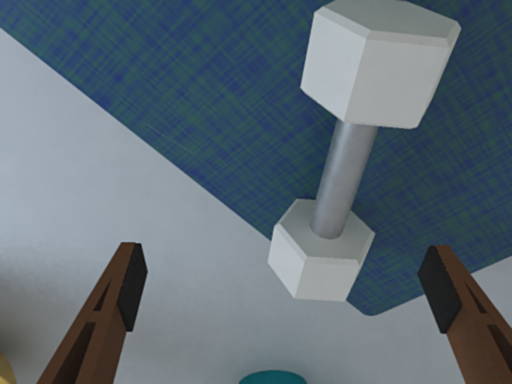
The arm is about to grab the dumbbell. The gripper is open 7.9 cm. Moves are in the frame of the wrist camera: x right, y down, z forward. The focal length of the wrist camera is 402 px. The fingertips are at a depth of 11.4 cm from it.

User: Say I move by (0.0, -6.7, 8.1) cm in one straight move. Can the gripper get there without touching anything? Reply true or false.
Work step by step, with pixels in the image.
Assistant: Path of the gripper's tip: (284, 258) to (271, 92)
Height above the table: 16.0 cm to 5.5 cm
After 9.6 cm, a finger hits the dumbbell at (359, 90).
Answer: false
